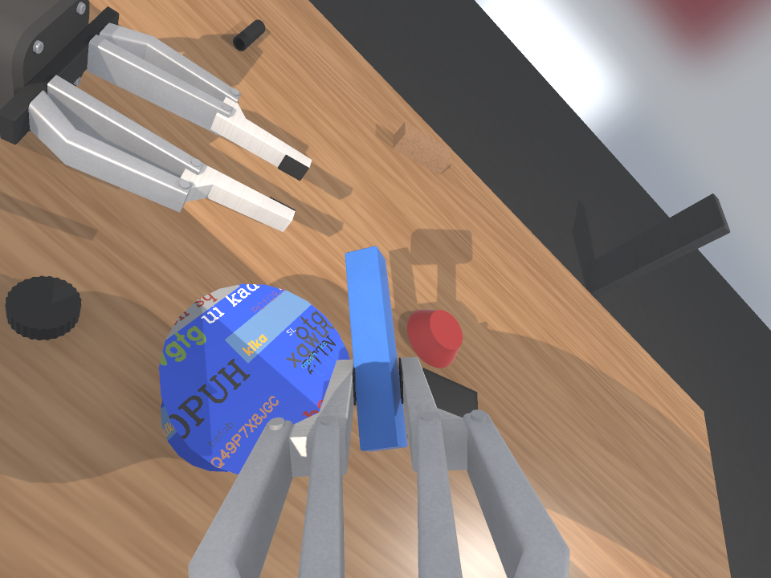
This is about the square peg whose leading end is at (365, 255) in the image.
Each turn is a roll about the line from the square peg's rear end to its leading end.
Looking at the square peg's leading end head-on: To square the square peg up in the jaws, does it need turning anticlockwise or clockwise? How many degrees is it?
16.1 deg anticlockwise
